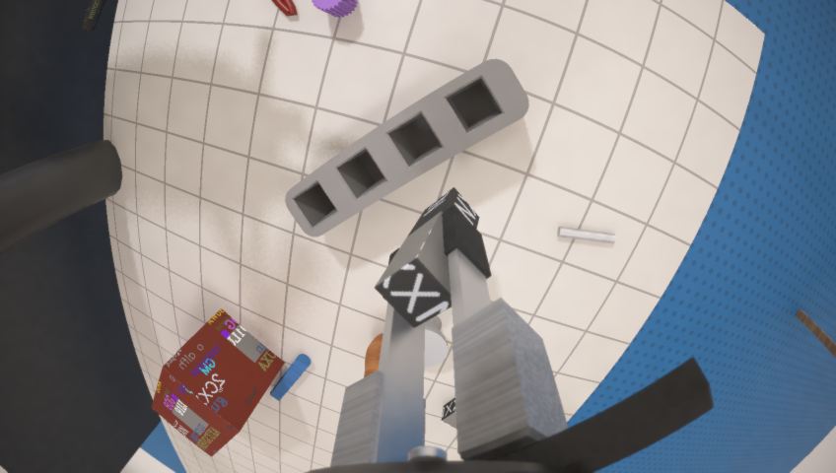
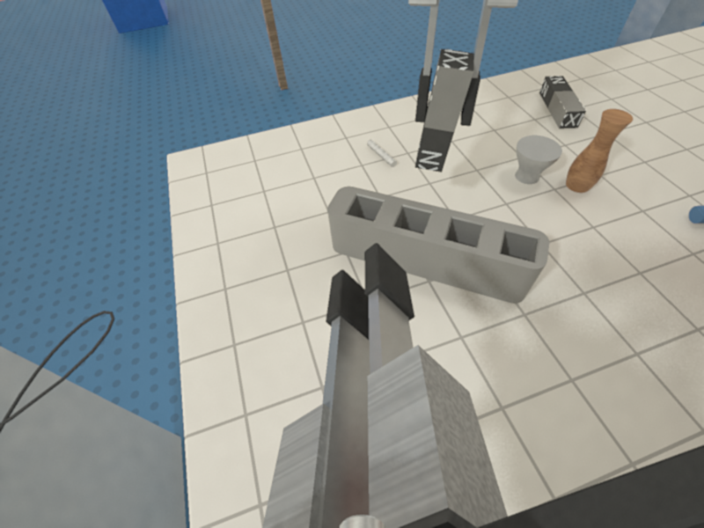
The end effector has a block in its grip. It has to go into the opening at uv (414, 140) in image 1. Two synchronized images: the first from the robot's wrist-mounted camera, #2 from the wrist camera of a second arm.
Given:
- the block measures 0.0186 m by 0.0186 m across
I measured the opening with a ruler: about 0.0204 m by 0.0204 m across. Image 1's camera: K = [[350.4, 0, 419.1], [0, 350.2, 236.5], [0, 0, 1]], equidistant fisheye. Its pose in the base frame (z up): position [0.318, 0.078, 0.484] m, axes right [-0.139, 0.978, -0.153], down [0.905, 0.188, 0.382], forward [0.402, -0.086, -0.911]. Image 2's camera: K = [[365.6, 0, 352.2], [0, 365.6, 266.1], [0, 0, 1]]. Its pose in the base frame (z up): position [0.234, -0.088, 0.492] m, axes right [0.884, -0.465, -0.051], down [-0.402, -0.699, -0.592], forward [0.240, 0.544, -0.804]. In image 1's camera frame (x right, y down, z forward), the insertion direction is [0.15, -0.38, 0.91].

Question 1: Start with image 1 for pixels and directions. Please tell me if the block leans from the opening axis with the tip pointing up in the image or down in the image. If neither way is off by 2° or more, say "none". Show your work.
Tip at (452, 212)
50 mm back along its center line: (429, 264)
If it were straight, that would be at (442, 259)
The difference has a component of 6.0 px down in the image
At about 2.6 px/mm, that's 6.0 / 2.6 = 2.3 mm
Its rear end leans asin(2.3 / 50) = 3° that way, so its tip points up in the image
Final answer: Up

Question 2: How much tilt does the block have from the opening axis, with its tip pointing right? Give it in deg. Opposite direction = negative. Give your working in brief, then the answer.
Tip at (452, 212)
50 mm back along its center line: (429, 264)
If it were straight, that would be at (442, 259)
The difference has a component of 13.0 px left
At about 2.91 px/mm, that's 13.0 / 2.91 = 4.5 mm
Its rear end leans asin(4.5 / 50) = 5° that way, so its tip points right
Final answer: +5

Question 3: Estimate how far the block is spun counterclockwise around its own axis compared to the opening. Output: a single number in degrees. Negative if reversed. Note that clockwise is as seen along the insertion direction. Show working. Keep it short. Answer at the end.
Across its tip, its midline runs from (440, 199) to (463, 226)
Matched to the opening, that would run from (442, 197) to (461, 228)
So it's rolled about 10° counterclockwise
Final answer: +10

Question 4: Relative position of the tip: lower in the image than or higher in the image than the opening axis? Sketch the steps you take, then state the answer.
Tip at (452, 212), opening at (414, 140)
Gap along the axis ≈ 19.2 mm
Pushed straight in, it lands at (454, 201)
Its miss has a component of 59.6 px down in the image
Scale that way ≈ 1.9 px/mm
Offset = 59.6 / 1.9 = 31.4 mm
Final answer: Lower

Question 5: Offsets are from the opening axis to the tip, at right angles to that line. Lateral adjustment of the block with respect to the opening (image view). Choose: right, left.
Left

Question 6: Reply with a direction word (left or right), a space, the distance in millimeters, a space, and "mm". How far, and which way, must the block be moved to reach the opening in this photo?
left 21.0 mm
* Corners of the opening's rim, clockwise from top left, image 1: (387, 134), (420, 113), (442, 147), (408, 167)
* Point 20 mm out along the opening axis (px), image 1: (407, 145)
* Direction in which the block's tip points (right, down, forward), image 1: [0.24, -0.42, 0.88]
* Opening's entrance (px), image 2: (413, 218)
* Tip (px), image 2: (429, 161)
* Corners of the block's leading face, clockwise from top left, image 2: (418, 151), (442, 155), (440, 172), (415, 167)
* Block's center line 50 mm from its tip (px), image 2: (447, 93)
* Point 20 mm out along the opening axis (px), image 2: (415, 197)
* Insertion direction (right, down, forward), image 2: [0.05, 0.59, 0.80]
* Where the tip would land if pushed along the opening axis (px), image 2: (426, 183)
